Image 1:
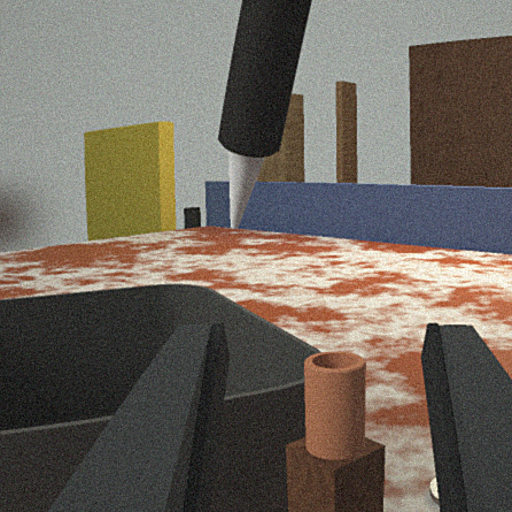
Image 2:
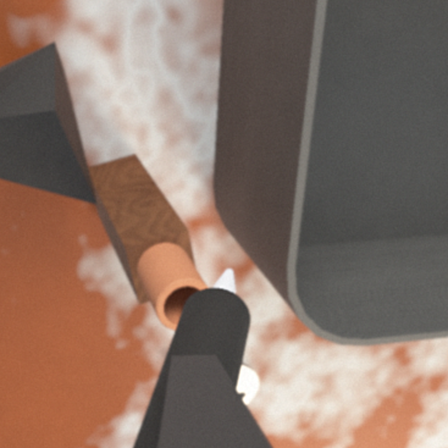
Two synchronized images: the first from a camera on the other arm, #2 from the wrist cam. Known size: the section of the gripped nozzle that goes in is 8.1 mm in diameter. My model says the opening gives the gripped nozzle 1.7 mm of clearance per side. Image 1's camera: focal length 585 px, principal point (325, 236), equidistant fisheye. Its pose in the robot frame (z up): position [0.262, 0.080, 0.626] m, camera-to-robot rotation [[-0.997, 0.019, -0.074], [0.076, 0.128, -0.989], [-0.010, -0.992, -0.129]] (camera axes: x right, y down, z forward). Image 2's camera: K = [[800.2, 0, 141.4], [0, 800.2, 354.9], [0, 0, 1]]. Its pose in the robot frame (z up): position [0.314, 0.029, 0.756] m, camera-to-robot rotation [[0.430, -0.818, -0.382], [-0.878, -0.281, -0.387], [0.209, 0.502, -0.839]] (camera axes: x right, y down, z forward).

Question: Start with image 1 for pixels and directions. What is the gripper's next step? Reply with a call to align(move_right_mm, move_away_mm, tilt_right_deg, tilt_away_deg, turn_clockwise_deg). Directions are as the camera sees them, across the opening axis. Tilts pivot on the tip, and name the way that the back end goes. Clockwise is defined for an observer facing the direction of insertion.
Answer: align(22.7, 11.8, -12, 22, 0)
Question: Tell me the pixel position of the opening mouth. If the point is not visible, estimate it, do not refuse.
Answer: (335, 360)
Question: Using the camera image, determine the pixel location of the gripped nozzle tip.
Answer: (234, 227)
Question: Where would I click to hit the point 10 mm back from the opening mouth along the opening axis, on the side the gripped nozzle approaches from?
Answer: (334, 322)
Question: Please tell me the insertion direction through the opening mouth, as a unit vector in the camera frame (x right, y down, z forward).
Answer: [0.01, 0.99, 0.13]
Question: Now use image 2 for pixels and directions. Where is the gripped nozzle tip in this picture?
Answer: (229, 272)
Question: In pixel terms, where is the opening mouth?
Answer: (184, 305)
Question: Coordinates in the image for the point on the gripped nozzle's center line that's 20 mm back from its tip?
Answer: (216, 319)
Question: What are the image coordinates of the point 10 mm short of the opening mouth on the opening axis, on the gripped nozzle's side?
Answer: (195, 324)
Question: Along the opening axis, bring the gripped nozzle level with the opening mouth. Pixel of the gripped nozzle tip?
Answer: (186, 212)
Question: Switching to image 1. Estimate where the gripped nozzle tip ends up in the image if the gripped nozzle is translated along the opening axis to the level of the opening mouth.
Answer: (240, 380)
